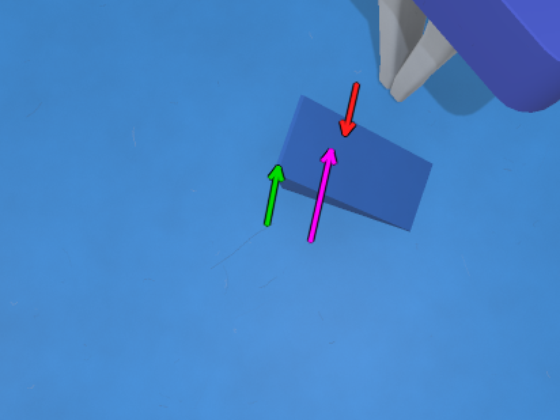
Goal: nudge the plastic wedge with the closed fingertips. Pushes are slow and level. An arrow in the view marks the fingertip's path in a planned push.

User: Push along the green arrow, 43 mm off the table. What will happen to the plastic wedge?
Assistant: It slides, and turns clockwise by about 20° (seen from above).
